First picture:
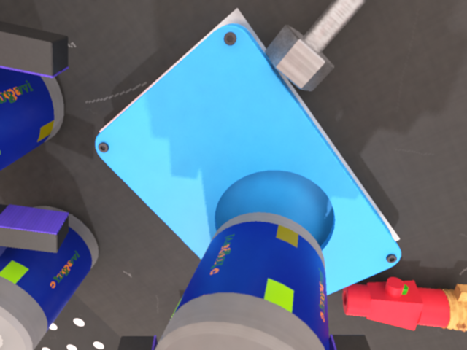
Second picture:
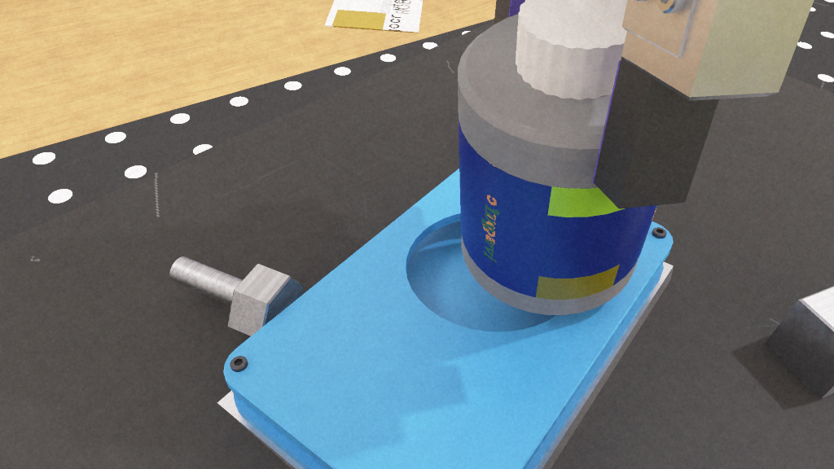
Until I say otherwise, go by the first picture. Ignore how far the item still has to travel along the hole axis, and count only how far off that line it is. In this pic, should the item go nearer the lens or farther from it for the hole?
Nearer

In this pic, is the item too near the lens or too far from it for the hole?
Too far

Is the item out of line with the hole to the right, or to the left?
left

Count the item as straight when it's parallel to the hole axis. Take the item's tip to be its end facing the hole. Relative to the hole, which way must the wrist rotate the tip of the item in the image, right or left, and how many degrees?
Left, 7 degrees

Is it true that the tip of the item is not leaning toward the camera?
Yes

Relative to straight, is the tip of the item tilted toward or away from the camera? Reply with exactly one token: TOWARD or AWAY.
AWAY
